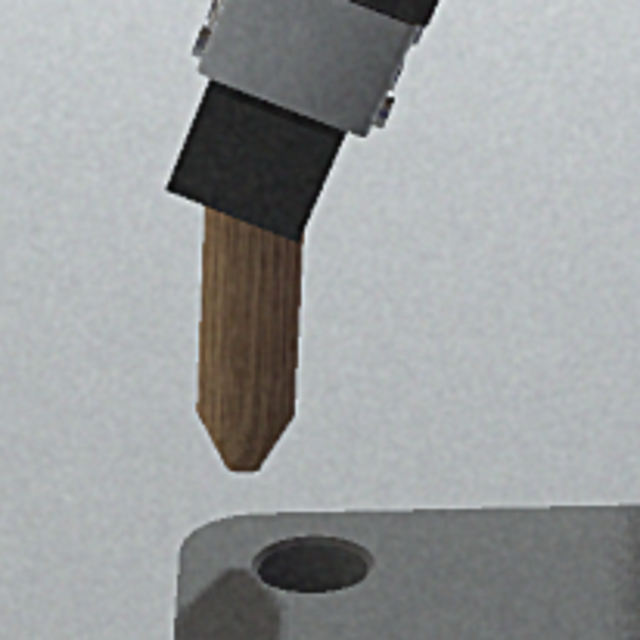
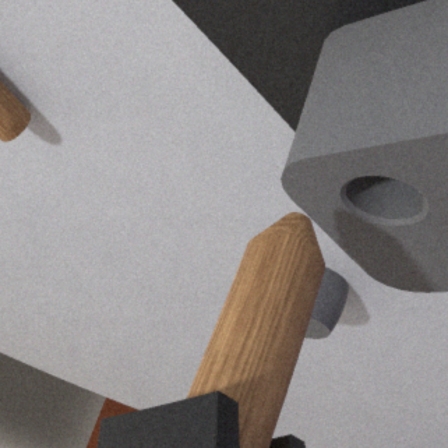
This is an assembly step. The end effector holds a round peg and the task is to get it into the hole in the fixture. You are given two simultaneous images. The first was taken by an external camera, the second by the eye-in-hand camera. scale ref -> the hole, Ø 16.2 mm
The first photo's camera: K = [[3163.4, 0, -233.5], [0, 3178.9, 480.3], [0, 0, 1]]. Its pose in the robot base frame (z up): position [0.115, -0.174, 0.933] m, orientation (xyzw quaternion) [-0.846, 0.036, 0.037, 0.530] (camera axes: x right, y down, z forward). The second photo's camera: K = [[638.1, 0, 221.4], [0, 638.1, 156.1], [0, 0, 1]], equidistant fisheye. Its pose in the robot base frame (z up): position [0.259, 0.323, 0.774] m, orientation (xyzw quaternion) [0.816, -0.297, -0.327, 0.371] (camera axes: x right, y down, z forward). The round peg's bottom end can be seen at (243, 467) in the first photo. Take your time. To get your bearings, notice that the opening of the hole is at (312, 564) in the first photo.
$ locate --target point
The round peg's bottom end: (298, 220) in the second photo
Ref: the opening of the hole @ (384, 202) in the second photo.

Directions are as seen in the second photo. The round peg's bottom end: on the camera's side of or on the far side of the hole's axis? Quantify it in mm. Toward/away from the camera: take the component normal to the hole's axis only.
Camera's side, 3.0 mm

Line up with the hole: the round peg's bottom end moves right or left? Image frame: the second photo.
Right

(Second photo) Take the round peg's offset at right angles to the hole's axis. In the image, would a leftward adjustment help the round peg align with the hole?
No

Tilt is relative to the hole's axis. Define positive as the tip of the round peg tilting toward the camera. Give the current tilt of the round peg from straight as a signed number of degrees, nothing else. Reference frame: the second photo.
-8
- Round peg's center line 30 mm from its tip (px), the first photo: (251, 276)
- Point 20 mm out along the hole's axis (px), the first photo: (309, 442)
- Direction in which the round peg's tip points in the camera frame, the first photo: [0.01, 0.94, 0.34]
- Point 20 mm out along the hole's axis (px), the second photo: (363, 293)
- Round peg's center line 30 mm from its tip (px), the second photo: (249, 362)
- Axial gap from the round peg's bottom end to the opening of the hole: 10.5 mm
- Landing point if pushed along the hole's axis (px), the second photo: (312, 175)
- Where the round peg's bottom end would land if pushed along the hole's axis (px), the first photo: (245, 529)

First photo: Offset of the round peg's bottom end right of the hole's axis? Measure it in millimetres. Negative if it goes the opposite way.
-9.9

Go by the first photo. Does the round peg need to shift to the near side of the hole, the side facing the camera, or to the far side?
near

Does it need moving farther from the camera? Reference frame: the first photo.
No.
